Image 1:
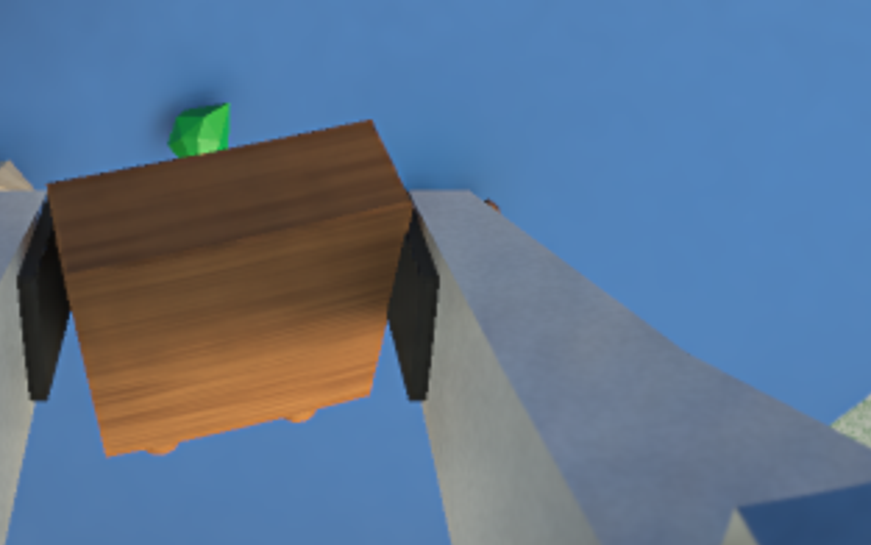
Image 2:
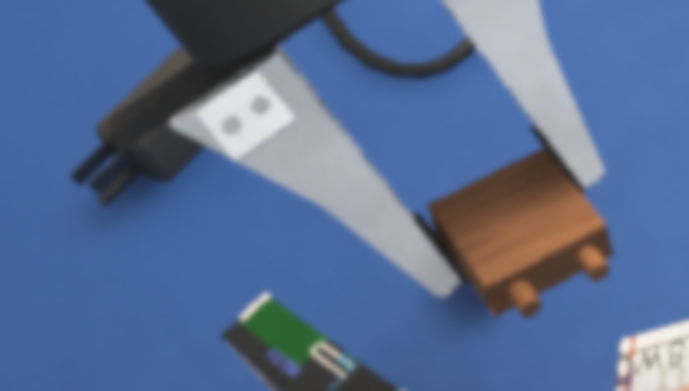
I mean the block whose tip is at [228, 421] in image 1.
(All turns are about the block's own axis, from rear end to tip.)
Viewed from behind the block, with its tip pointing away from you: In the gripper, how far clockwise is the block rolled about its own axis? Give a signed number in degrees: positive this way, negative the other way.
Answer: -14.8

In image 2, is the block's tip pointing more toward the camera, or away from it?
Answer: toward
